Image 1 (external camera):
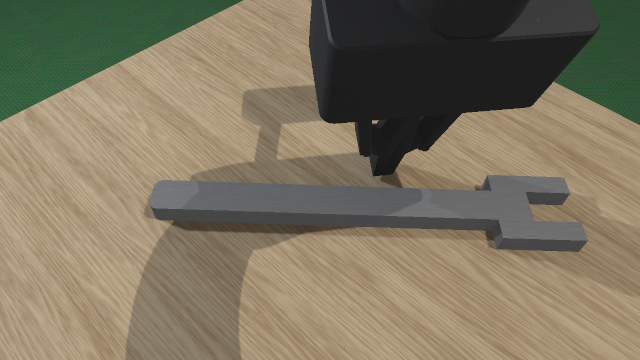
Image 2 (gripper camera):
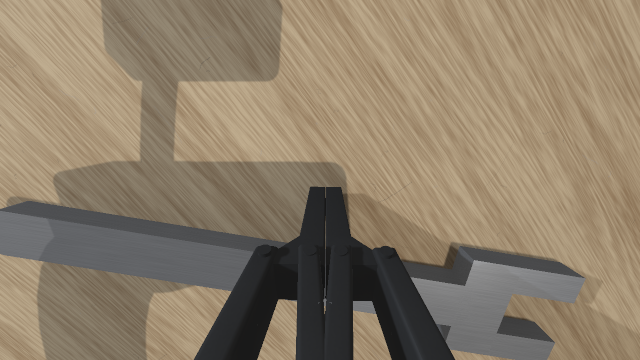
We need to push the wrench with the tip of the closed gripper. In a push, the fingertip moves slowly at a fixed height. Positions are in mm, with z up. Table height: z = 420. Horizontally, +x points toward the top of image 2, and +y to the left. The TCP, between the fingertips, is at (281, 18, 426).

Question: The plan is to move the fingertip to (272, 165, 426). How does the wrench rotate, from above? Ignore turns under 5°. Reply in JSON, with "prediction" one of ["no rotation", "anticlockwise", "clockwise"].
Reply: {"prediction": "no rotation"}

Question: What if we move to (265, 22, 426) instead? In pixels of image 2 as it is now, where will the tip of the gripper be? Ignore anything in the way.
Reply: (318, 231)
